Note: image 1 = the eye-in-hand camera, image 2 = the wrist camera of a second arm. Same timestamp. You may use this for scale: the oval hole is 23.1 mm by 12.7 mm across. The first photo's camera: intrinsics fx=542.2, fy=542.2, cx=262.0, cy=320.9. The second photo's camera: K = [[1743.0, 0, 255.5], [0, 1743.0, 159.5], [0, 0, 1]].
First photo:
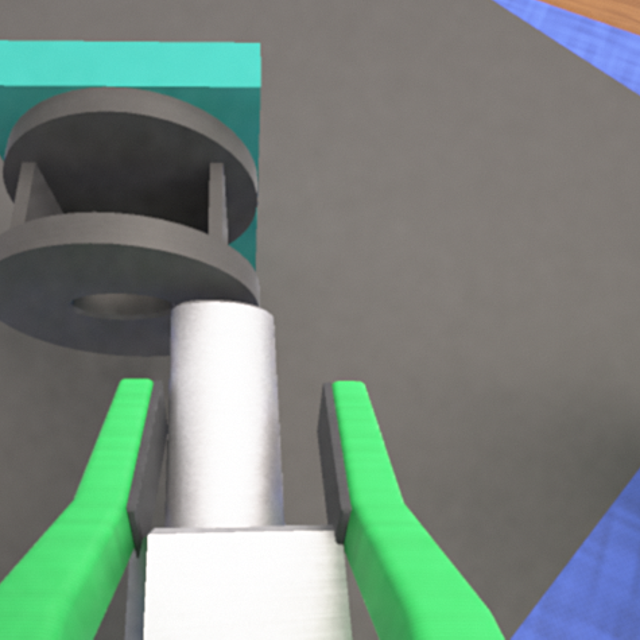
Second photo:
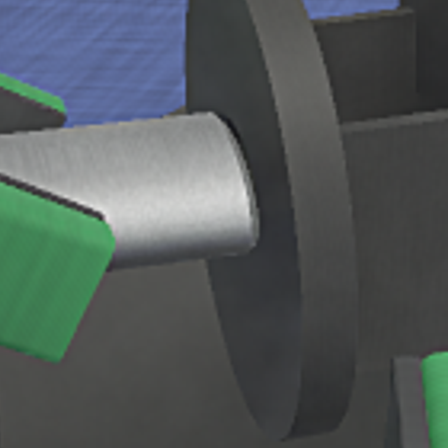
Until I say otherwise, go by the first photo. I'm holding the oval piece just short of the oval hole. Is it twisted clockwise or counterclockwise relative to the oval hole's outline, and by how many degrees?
Clockwise, 16 degrees.
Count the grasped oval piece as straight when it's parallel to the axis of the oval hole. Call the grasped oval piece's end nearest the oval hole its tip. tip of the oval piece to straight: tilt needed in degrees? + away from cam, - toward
-2°
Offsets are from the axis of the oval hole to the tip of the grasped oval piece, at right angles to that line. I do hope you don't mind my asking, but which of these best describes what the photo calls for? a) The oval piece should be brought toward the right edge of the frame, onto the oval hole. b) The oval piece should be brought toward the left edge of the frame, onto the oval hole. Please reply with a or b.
b
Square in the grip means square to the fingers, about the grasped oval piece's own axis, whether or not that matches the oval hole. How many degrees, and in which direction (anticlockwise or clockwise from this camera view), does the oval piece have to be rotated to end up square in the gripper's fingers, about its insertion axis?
16°, anticlockwise
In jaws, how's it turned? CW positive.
+16°
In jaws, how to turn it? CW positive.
-16°
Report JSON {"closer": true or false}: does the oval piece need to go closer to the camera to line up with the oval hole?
{"closer": false}
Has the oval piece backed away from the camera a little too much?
No
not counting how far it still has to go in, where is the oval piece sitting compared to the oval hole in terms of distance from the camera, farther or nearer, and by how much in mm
nearer, 12 mm
